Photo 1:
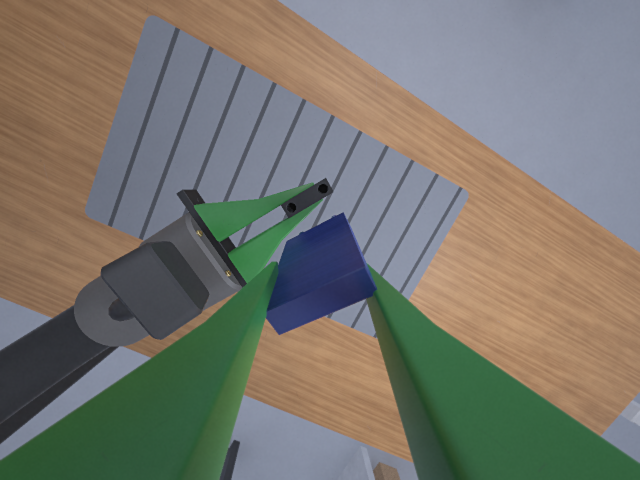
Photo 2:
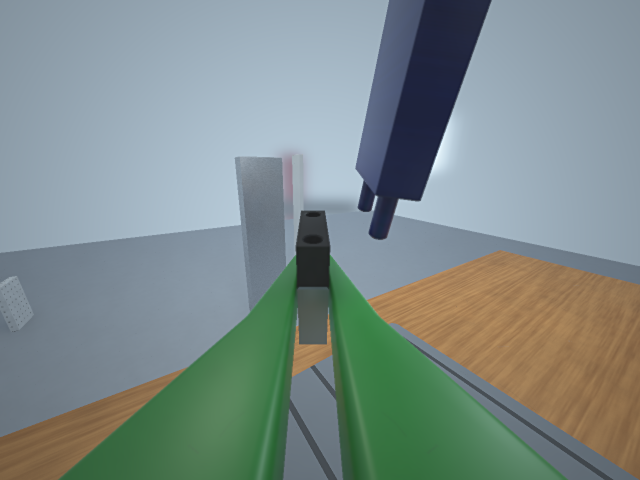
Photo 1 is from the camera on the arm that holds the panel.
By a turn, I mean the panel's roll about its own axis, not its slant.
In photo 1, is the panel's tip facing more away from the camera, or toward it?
Away
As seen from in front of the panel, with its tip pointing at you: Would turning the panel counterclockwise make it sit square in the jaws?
Yes
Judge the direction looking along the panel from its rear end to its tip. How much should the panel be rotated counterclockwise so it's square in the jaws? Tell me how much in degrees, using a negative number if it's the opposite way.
-28.1
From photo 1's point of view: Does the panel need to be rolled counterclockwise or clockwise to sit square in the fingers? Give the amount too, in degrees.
28.1 deg clockwise
